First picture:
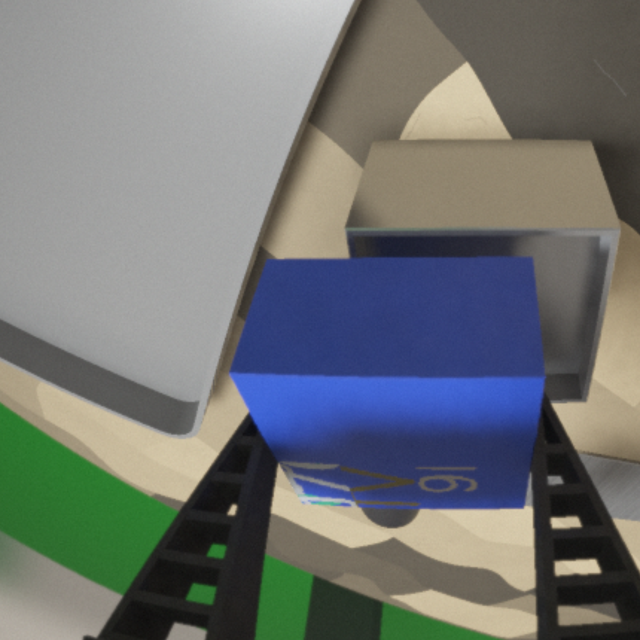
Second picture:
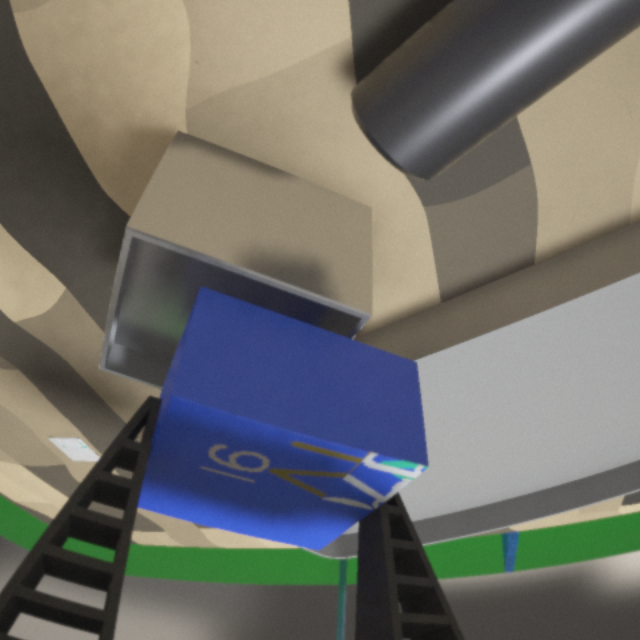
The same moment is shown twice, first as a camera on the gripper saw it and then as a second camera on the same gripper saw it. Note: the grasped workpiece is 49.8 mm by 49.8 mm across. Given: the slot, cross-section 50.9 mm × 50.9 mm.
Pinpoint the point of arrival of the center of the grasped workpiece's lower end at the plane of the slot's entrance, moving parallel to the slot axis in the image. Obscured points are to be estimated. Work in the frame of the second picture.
(275, 370)

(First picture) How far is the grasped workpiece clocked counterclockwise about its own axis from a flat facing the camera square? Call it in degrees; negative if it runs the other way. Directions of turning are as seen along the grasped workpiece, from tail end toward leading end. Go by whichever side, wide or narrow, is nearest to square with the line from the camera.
+9

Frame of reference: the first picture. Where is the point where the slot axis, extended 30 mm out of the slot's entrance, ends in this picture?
(483, 441)

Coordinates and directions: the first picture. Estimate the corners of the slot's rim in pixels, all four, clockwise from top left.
(353, 236), (612, 236), (582, 399), (381, 399)

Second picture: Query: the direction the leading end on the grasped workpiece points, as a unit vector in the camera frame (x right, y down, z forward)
[0.01, -0.71, 0.71]

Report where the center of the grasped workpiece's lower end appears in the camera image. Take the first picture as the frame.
(407, 343)

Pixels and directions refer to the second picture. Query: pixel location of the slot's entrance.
(216, 346)

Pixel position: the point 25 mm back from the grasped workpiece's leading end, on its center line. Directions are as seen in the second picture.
(262, 483)

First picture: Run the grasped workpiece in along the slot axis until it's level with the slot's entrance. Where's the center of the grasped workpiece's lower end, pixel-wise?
(410, 323)

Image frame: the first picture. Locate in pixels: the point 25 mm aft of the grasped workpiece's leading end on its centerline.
(398, 446)

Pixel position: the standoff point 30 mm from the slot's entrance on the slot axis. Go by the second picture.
(191, 460)

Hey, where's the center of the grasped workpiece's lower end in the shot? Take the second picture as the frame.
(272, 391)

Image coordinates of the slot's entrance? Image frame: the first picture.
(482, 329)

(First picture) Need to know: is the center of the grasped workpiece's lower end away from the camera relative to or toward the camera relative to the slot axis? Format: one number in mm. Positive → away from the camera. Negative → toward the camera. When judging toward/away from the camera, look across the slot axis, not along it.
-0.6

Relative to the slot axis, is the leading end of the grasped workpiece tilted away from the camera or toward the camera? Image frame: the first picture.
toward

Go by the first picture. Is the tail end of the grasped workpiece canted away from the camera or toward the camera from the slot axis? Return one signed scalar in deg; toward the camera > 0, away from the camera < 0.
-5

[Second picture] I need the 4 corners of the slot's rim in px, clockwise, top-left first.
(132, 236), (362, 318), (277, 421), (104, 368)

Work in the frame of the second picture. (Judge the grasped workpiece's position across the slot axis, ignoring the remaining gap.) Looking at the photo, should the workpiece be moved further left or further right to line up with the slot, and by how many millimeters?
Further left, 15.1 mm

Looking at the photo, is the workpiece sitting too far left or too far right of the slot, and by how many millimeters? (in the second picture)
Too far right, 15.1 mm

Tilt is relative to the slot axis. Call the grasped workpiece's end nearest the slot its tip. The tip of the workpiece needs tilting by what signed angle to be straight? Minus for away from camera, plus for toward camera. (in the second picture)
+5°

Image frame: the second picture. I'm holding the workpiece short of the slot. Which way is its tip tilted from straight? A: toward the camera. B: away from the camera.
B

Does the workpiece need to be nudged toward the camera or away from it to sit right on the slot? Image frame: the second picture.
Toward it
